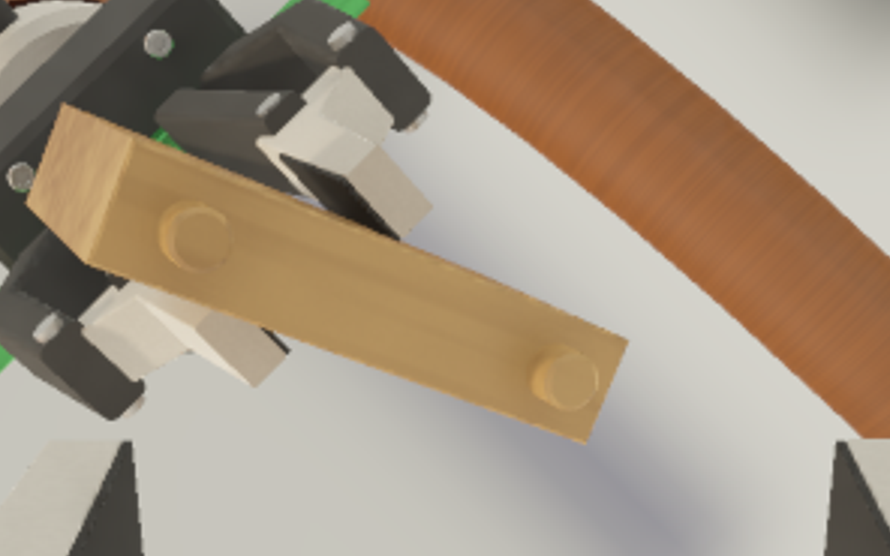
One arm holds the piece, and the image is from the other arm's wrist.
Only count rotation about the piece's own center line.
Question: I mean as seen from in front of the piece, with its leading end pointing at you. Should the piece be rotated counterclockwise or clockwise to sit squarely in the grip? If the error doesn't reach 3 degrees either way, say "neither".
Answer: Clockwise
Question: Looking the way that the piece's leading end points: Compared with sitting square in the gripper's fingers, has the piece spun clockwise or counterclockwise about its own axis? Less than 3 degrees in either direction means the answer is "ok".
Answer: Clockwise
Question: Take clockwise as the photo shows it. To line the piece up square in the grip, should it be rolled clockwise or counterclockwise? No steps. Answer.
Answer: Clockwise
